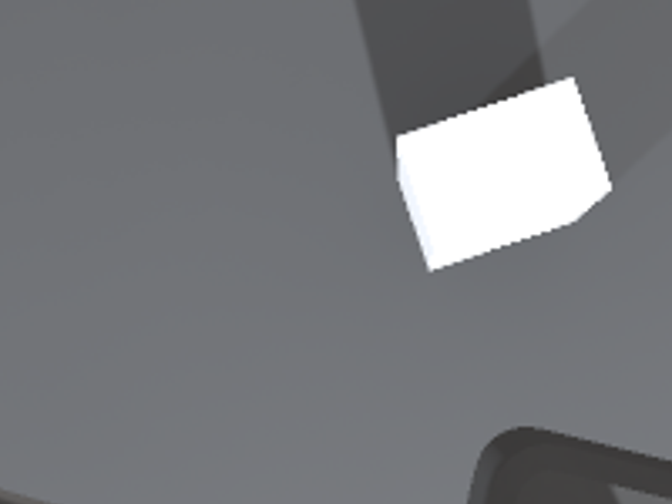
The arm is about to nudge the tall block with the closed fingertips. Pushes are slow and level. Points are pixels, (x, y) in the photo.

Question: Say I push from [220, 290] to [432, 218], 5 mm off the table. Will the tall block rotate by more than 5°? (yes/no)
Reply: no
